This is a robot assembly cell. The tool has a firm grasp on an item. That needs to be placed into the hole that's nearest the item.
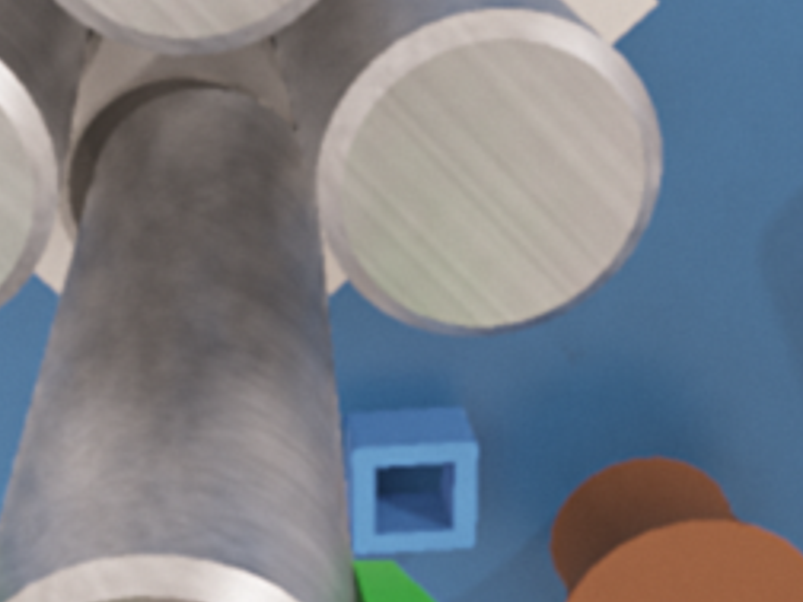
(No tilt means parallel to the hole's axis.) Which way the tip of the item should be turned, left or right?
It should be turned to the left.

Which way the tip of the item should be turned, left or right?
It should be turned to the left.

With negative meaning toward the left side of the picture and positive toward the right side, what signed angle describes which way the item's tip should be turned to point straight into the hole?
-3.2°

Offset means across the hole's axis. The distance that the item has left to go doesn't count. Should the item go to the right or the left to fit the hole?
It should go to the left.

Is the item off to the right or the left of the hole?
It's off to the right.

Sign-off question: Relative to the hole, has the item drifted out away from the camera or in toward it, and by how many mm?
In toward the camera, 0.9 mm
